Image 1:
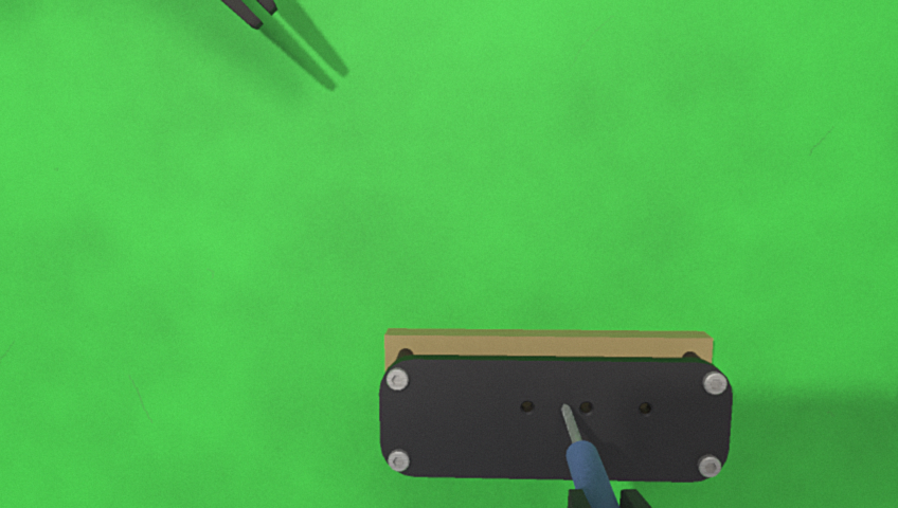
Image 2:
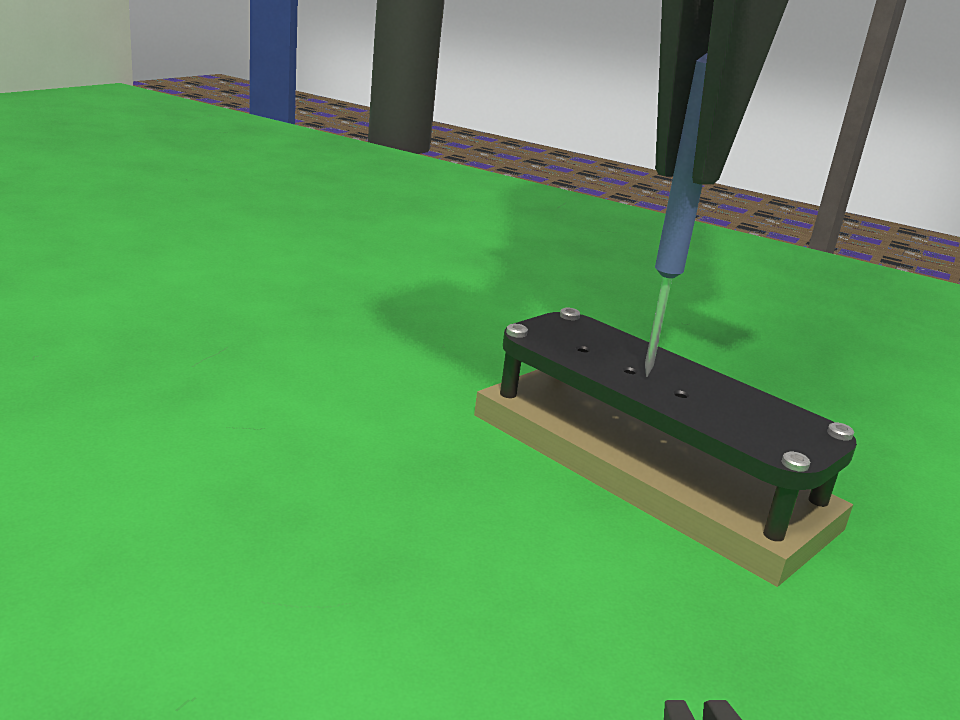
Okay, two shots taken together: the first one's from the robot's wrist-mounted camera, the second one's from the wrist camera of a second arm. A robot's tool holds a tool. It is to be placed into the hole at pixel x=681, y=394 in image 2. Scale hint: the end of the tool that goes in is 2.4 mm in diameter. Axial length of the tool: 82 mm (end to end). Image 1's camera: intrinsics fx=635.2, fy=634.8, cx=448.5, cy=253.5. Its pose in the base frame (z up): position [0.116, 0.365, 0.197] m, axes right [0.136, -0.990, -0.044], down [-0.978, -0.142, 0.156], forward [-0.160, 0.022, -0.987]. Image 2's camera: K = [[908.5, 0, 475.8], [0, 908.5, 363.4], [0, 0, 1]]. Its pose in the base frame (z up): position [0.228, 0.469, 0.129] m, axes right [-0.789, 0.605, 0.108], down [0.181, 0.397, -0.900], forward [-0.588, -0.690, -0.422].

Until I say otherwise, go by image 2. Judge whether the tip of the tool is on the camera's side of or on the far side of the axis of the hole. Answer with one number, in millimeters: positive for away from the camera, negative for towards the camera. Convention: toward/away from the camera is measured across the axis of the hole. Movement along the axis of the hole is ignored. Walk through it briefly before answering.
Image 2: tip at (646, 376), hole at (681, 394)
Image 1: tip at (564, 404), hole at (527, 407)
Let g be the gap along the axis, d the offset away from image 2's camera, and s the offset to the right in image 2
s ≈ -9.6 mm
In image 2 it looks 2.5 mm out along the axis: 0.91 g + 0.42 d + 0.01 s = 2.5
In image 1 it looks 0.8 mm out along the axis: 0.39 g + 0.88 d + 0.27 s = 0.8
Solving: g = 1.3 mm, d = 3.3 mm
So: 3.3
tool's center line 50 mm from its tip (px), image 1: (598, 502)
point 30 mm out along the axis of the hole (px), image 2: (706, 286)
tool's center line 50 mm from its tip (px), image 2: (685, 191)
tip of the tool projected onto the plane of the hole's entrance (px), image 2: (645, 381)
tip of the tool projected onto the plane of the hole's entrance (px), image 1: (563, 402)
